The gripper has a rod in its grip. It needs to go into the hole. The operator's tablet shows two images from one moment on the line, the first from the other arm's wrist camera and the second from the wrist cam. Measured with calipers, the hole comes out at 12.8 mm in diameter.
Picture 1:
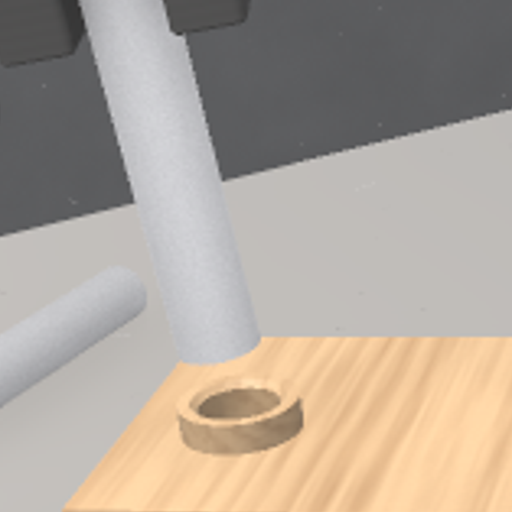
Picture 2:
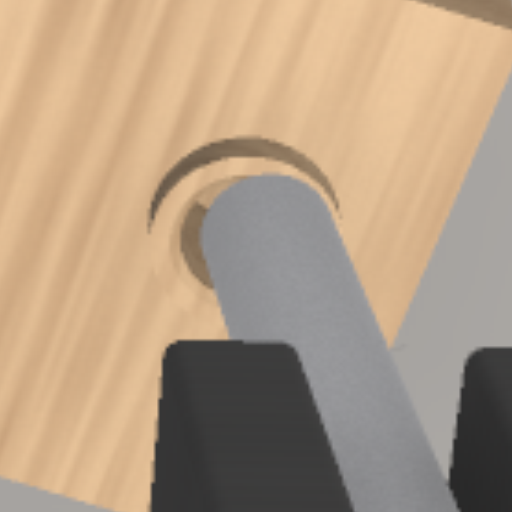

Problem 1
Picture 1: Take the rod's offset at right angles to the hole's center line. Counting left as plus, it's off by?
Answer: 1.5 mm
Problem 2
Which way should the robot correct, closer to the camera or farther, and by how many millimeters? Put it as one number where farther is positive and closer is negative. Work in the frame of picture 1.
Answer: +6.2 mm
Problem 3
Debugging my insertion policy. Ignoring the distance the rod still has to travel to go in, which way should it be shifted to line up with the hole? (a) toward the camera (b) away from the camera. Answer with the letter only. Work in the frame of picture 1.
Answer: b
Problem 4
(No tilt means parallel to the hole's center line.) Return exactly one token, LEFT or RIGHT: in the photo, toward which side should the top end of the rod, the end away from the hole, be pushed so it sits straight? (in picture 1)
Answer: RIGHT
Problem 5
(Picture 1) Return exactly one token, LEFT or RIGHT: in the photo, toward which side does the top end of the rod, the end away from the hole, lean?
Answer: LEFT
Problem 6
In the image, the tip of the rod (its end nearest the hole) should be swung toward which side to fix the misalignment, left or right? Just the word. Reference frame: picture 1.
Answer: left
